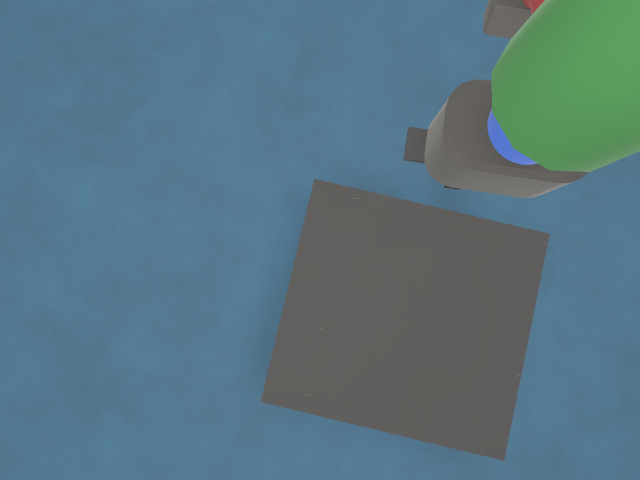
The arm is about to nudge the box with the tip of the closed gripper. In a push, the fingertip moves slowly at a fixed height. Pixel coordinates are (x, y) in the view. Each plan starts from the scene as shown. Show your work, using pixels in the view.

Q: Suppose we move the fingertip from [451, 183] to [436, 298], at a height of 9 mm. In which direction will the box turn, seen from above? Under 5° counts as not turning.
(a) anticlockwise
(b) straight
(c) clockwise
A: Center of mass: [399, 313]
Looking along the push, its line passes 34 mm left of the center of mass.
Pushing on the left turns it clockwise.
Answer: c

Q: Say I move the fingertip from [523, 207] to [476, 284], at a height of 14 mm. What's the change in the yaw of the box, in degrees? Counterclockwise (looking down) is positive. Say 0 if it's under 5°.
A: Center of mass: [399, 313]
Looking along the push, its line passes 47 mm left of the center of mass.
Pushing on the left turns it clockwise.
Answer: -16

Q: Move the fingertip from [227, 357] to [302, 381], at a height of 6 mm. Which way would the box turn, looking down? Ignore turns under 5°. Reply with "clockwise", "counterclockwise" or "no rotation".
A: Center of mass: [399, 313]
Looking along the push, its line passes 80 mm right of the center of mass.
Pushing on the right turns it counterclockwise.
Answer: counterclockwise
